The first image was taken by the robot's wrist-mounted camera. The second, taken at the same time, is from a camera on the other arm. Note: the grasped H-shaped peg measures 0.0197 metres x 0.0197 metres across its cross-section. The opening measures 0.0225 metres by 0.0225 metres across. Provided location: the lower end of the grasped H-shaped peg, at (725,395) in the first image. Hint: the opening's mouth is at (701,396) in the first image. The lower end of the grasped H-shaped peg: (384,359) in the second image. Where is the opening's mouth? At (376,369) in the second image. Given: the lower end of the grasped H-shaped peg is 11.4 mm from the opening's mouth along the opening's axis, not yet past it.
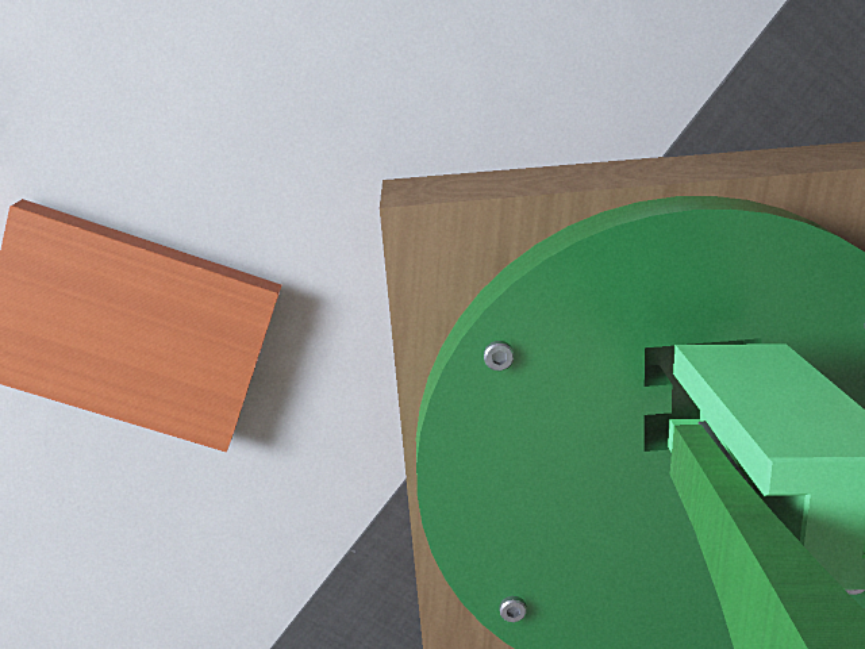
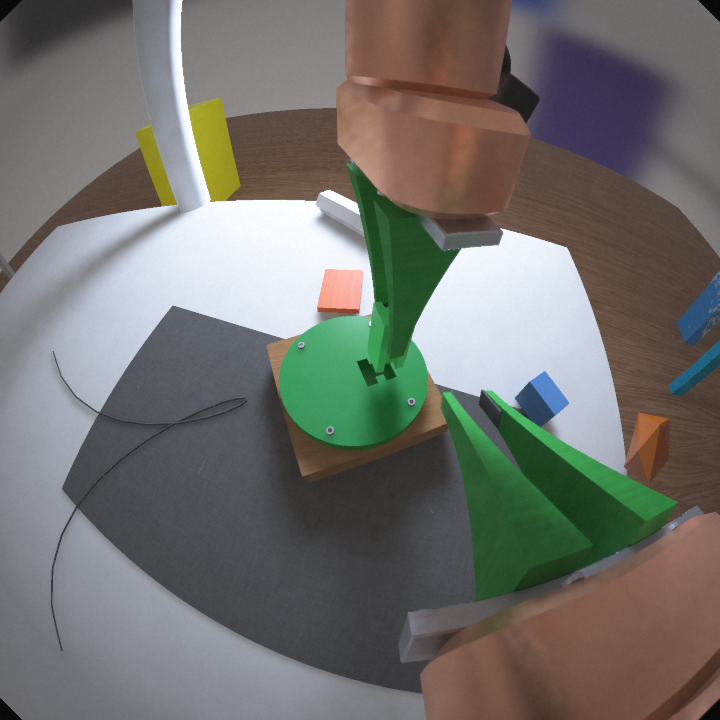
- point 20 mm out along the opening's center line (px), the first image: (735,444)
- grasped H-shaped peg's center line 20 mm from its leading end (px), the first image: (763,440)
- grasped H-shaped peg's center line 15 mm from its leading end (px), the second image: (387,345)
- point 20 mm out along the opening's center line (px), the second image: (377,353)
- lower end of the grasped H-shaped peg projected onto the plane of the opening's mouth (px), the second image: (383,367)
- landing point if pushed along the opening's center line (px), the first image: (706,370)

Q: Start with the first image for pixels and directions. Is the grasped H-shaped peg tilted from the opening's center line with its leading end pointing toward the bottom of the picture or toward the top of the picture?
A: down

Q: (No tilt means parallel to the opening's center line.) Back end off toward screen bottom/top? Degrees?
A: Toward screen top, 4°

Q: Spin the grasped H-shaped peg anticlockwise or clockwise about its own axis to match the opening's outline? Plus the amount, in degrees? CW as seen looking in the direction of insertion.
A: 4 degrees anticlockwise

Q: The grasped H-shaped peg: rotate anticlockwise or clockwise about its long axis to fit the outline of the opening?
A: anticlockwise

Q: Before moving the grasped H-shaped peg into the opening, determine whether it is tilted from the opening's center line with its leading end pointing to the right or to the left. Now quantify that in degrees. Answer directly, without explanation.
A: 1 degree right

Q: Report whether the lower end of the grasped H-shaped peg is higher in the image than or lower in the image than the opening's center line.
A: higher

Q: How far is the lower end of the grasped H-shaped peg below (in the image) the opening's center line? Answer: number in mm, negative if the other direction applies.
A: -5.5

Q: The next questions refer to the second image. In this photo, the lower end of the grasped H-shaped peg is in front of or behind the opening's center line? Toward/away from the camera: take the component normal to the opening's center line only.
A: behind
